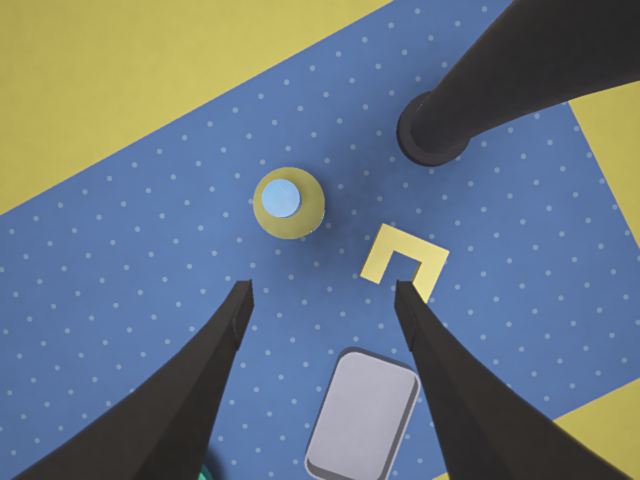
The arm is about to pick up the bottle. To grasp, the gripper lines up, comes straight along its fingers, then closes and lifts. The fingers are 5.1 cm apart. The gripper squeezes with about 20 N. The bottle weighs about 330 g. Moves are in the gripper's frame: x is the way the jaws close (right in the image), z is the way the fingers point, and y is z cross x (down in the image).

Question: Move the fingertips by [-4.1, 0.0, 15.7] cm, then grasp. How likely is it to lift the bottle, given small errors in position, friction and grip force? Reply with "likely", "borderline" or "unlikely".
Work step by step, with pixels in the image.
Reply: Open fingertips: [243, 190] and [304, 190]
Their height above the table: 15.1 cm
Way in: clear.
The fingers overlap it by 2.9 cm from their tips.
Width at the pads: 2.9 cm
Once gripped, the pads press on it about 25° from head-on.
Weight: about 330 g
Center of mass: [294, 206]
The pads can hold that.
Answer: likely

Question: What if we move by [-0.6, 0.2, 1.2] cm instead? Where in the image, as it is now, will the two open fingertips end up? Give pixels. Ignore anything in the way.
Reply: [245, 280] and [372, 281]
